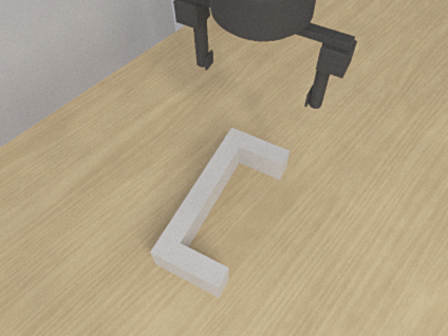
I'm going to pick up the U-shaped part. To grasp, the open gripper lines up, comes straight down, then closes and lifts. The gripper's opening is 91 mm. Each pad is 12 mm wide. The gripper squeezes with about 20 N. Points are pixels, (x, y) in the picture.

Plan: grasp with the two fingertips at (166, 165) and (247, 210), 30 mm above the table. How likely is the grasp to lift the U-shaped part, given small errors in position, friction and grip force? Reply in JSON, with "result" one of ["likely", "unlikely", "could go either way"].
{"result": "could go either way"}
